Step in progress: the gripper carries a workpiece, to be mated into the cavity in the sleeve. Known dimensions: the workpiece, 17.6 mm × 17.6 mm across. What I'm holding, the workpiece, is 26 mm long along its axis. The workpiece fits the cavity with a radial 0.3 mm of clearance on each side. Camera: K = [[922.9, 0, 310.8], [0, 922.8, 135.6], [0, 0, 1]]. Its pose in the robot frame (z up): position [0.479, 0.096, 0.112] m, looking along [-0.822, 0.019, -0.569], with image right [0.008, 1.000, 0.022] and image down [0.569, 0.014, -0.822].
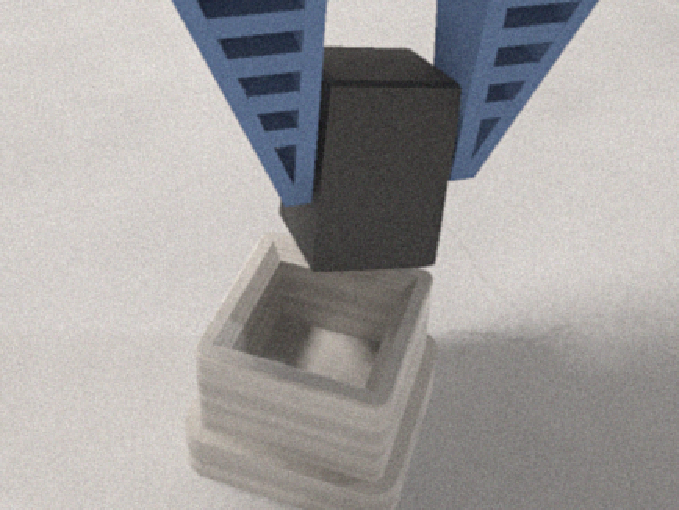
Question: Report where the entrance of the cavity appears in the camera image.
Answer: (319, 309)
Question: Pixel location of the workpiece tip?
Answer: (353, 242)
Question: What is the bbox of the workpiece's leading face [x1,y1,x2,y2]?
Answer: [284, 216, 427, 272]
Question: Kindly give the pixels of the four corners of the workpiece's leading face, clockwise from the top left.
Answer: (284, 220), (387, 216), (427, 267), (314, 272)
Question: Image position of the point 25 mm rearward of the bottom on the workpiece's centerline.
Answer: (374, 73)
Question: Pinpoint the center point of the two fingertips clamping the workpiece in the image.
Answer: (372, 174)
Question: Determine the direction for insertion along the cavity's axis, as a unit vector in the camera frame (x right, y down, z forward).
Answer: [-0.02, 0.82, 0.57]
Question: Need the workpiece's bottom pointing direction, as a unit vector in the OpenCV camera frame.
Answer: [-0.10, 0.94, 0.33]
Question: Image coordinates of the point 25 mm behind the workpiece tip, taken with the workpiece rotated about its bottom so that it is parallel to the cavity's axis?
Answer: (363, 93)
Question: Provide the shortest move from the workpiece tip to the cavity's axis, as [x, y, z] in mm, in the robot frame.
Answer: [10.1, -4.8, 0.0]
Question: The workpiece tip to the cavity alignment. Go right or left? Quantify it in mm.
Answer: Left, 4 mm
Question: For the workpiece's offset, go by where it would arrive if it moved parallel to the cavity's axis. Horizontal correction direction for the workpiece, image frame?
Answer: left
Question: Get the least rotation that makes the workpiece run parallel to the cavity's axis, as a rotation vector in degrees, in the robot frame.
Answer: [4, 15, 0]
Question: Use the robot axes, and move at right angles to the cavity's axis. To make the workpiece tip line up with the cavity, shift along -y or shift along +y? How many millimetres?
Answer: -y, 5 mm
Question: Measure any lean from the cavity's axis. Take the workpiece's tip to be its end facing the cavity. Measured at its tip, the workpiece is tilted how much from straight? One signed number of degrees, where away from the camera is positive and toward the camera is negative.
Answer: -15.4°
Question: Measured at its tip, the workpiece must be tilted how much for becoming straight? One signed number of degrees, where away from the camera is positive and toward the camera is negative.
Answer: +15.4°
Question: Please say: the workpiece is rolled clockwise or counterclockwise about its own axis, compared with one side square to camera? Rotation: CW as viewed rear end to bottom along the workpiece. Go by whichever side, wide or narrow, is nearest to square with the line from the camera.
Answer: Counterclockwise
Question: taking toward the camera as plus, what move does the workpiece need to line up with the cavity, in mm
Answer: +10 mm
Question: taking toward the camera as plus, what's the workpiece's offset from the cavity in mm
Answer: -10 mm
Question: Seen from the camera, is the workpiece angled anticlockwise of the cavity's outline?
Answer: Yes
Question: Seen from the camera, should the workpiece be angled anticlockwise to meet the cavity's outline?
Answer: No
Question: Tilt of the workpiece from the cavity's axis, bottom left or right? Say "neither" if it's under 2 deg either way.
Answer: Left
